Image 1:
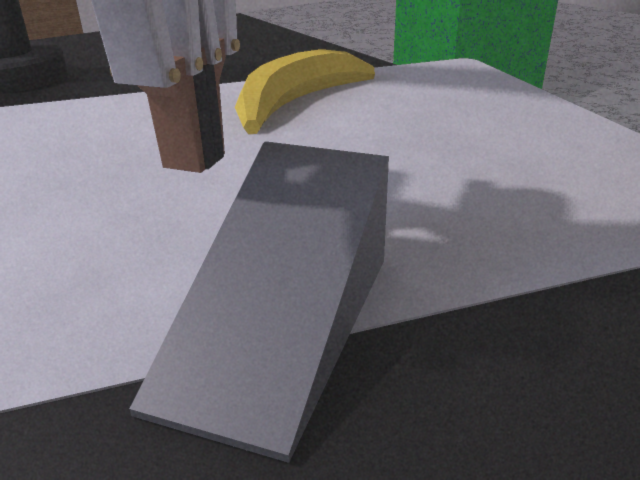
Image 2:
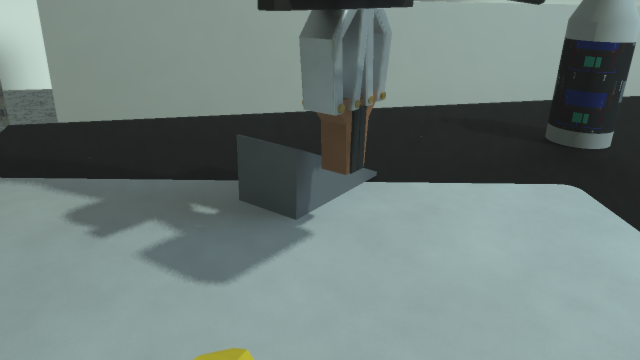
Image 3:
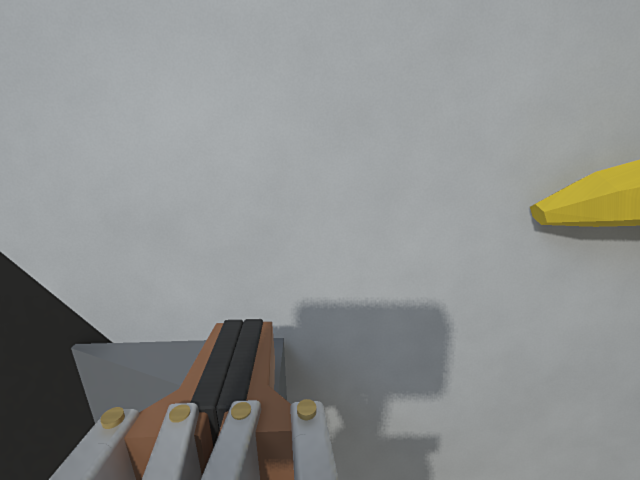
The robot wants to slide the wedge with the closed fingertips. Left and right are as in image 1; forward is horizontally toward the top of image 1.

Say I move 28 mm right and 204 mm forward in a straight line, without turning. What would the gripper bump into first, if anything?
Nothing
